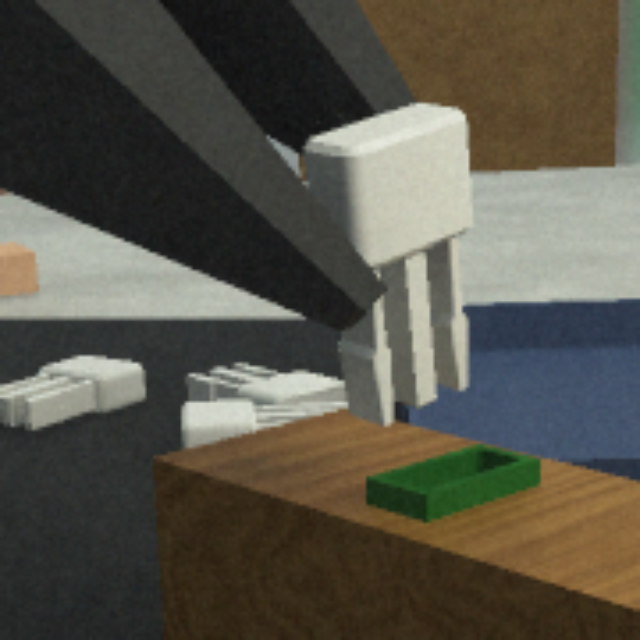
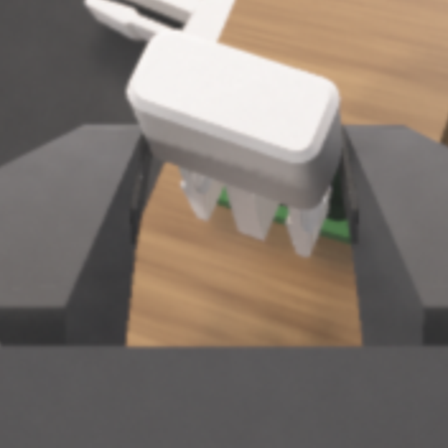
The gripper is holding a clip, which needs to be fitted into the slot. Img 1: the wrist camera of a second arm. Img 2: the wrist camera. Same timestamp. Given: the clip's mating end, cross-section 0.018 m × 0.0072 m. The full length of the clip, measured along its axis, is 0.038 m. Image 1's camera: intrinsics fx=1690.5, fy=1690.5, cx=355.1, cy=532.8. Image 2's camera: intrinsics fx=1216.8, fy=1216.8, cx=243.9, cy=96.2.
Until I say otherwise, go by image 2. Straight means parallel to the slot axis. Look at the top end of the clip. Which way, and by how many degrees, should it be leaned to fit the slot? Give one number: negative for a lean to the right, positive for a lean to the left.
+10°
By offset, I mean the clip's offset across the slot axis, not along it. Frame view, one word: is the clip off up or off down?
down
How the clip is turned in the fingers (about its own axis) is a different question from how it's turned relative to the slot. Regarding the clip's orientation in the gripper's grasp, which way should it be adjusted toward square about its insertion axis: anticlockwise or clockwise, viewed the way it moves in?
Anticlockwise
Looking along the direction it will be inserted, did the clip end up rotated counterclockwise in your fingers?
No
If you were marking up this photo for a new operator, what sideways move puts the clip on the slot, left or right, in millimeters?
Right, 2.6 mm
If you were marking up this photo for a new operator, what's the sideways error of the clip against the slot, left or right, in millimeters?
Left, 2.6 mm
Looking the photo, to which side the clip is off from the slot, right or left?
Left
